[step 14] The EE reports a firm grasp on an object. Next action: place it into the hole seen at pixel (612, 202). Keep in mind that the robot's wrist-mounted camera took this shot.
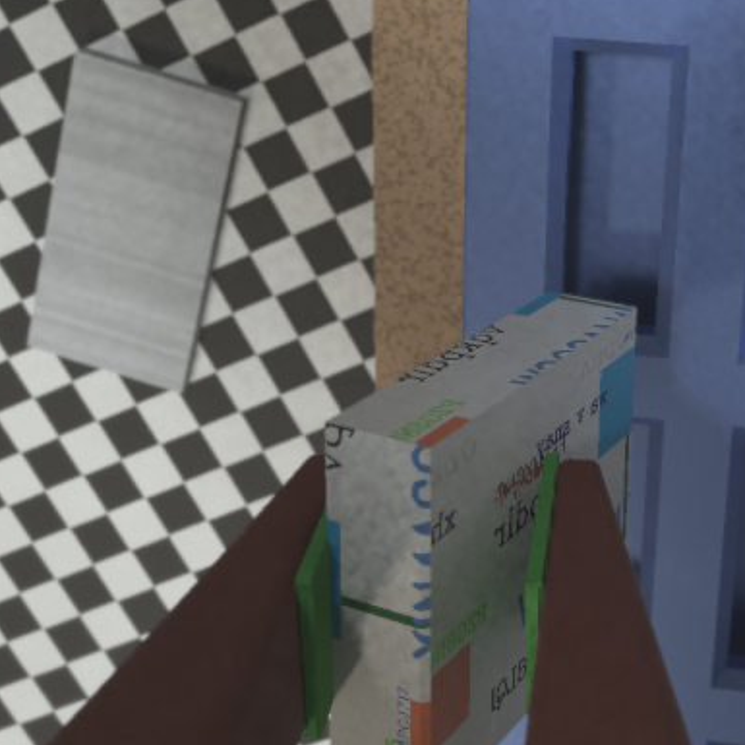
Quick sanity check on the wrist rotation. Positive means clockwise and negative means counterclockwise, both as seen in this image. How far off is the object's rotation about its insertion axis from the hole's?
-2°

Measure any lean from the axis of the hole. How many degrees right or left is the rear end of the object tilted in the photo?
20° left.

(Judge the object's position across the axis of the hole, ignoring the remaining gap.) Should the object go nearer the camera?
Yes
